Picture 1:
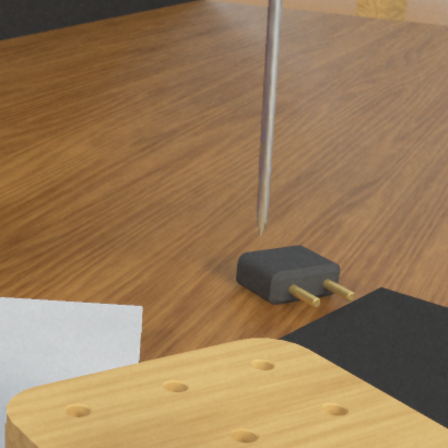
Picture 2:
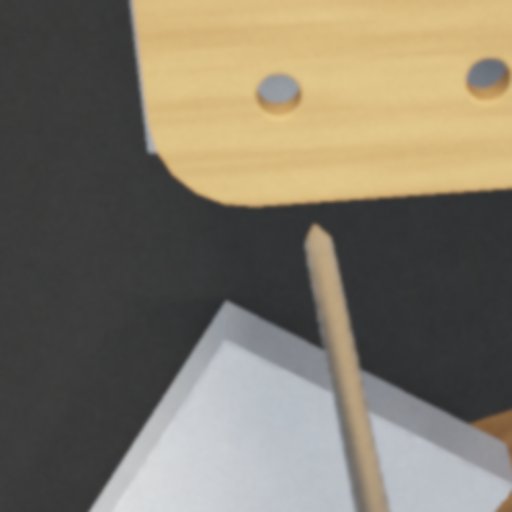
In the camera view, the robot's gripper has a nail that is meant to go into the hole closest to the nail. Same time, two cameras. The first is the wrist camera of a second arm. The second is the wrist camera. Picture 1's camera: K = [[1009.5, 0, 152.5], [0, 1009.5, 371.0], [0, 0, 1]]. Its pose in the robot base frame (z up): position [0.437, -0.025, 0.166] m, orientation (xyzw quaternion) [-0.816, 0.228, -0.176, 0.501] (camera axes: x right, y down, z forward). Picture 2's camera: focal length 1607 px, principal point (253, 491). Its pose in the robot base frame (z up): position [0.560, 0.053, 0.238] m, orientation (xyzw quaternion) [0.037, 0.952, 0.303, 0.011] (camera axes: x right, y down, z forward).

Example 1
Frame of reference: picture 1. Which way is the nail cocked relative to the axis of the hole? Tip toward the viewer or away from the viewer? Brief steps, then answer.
If it were straight, the nail would be seen about 72° from end-on
It's seen about 70° from end-on
Its back end leans 72 - 70 = 2° toward the viewer, so its tip points away from the viewer
=> away
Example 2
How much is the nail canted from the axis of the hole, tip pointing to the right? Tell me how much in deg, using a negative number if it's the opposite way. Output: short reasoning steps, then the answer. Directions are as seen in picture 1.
Tip at (260, 236)
30 mm back along its center line: (270, 77)
If it were straight, that would be at (278, 77)
The difference has a component of 7.6 px to the left
At about 5.6 px/mm, that's 7.6 / 5.6 = 1.4 mm
Its back end leans asin(1.4 / 30) = 3° that way, so its tip points to the right
=> 3
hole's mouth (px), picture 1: (262, 364)
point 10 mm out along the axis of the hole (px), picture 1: (268, 319)
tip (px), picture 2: (314, 226)
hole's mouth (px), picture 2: (278, 96)
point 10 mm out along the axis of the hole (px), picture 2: (279, 134)
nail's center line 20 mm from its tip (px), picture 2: (337, 336)
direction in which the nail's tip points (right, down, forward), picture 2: [-0.06, -0.58, 0.82]
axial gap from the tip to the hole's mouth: 27.2 mm
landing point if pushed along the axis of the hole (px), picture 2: (306, 110)
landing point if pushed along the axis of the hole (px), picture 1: (246, 364)
